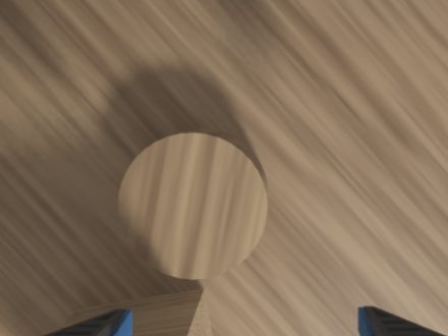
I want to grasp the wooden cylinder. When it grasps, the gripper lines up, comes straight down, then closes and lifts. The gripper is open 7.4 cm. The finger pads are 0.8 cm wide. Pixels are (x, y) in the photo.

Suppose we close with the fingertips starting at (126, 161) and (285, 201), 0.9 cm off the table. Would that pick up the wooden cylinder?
Yes.
